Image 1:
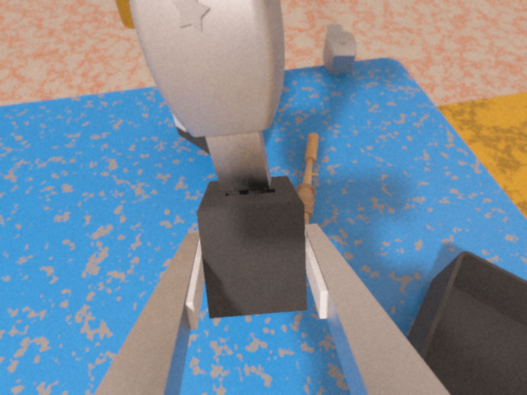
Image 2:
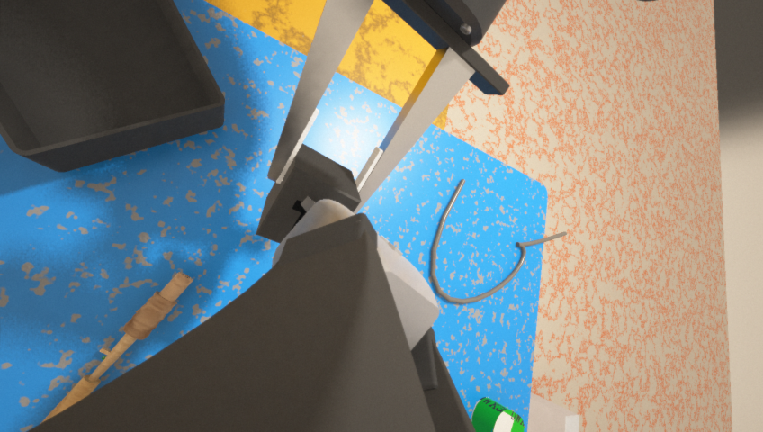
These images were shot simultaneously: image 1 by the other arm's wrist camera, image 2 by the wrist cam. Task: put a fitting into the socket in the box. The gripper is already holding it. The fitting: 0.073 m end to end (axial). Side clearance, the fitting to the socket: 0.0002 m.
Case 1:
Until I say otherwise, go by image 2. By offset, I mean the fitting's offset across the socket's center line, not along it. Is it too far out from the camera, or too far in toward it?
Too far in toward the camera, 3 mm.
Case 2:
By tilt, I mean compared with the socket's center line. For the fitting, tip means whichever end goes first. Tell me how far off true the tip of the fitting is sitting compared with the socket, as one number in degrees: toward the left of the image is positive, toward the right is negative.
14°
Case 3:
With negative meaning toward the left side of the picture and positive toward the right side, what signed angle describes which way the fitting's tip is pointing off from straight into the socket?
-14°
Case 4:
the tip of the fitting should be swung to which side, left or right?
right
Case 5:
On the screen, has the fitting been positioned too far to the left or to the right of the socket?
It has been positioned too far to the right.
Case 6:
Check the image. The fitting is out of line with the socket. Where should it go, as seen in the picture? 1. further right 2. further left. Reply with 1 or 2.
2
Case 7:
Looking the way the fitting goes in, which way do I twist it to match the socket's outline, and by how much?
Counterclockwise, 15°
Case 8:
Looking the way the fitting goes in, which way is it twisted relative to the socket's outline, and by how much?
Clockwise, 15°
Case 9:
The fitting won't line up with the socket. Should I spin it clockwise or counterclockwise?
Spin it 15° counterclockwise.
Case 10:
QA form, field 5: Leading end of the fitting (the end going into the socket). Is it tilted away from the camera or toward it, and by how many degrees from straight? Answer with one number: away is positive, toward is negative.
11°
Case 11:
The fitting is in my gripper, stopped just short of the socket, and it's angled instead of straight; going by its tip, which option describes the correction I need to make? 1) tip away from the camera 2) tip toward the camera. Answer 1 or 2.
2
